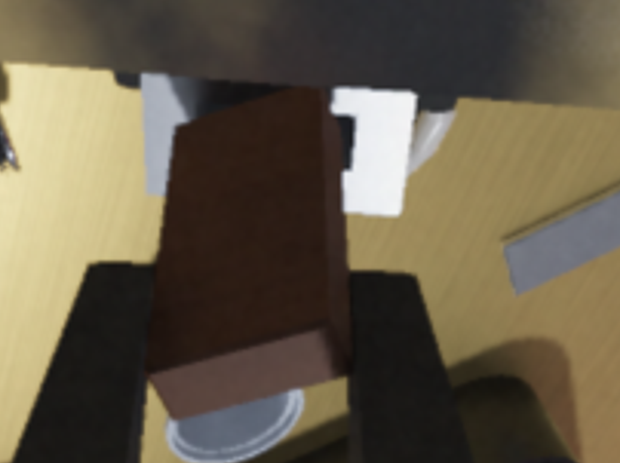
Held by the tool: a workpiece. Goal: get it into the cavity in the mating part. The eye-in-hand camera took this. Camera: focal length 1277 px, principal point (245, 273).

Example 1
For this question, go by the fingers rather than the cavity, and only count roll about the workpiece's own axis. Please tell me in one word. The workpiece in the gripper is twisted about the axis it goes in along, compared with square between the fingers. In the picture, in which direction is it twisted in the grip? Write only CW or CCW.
CCW
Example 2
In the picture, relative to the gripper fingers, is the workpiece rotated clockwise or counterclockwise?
It's rotated counterclockwise.
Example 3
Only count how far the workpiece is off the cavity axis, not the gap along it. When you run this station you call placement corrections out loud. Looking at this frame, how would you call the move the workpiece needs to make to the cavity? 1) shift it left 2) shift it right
2
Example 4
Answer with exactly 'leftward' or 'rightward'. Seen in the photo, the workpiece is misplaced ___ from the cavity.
leftward
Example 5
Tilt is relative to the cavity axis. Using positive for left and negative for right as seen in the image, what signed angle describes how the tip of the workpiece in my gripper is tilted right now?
4°
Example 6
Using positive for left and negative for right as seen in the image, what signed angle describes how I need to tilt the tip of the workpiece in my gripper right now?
-4°
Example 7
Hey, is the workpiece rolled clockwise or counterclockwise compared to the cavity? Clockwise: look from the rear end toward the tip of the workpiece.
Counterclockwise
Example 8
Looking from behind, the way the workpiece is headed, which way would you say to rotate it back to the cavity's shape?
Clockwise.
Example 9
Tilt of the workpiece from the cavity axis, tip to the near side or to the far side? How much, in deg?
Far side, 6°
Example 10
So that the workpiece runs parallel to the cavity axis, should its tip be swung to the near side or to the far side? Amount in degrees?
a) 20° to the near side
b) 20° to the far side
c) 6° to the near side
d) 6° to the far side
c
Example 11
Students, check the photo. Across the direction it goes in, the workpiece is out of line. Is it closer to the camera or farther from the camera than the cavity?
Closer
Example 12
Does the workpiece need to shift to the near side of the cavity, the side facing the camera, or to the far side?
far
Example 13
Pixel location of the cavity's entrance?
(274, 137)
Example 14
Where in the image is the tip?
(257, 125)
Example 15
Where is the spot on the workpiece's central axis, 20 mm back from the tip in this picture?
(253, 225)
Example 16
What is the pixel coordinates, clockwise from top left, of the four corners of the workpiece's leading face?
(180, 125), (317, 82), (334, 125), (200, 166)
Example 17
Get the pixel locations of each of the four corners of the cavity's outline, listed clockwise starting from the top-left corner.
(194, 102), (358, 114), (352, 172), (194, 159)
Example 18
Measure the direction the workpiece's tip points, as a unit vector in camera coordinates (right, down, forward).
[0.03, -0.62, 0.79]
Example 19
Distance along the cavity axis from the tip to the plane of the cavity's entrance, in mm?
3 mm
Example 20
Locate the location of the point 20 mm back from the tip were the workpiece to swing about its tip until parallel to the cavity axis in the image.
(239, 238)
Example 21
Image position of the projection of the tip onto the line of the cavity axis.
(272, 151)
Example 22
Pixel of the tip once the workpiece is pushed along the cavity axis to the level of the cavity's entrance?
(259, 111)
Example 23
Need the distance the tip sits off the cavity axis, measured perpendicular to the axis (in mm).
4 mm
